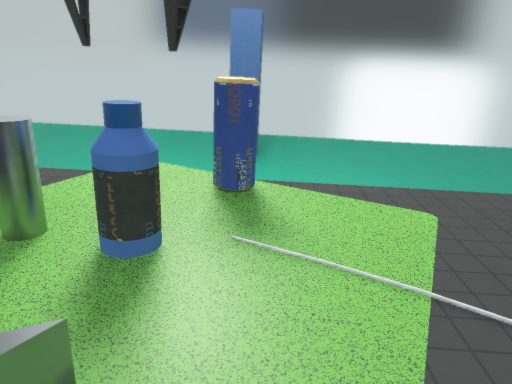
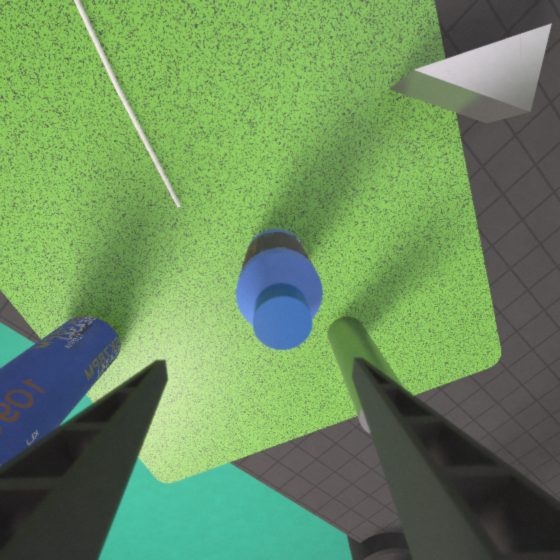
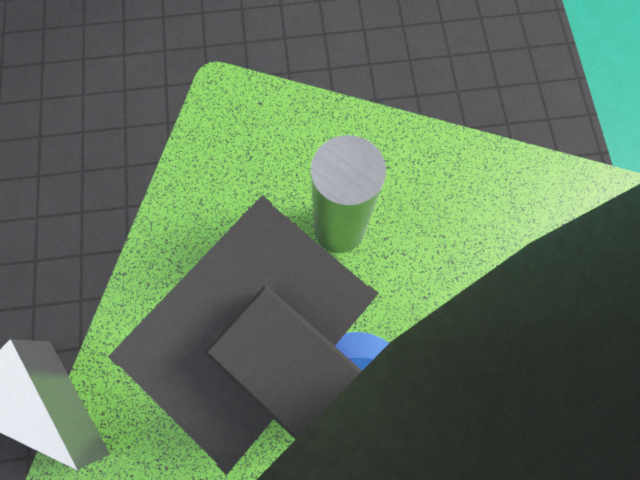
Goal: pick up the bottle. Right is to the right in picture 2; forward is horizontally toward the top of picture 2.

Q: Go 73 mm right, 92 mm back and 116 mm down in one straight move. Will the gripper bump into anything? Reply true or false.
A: true
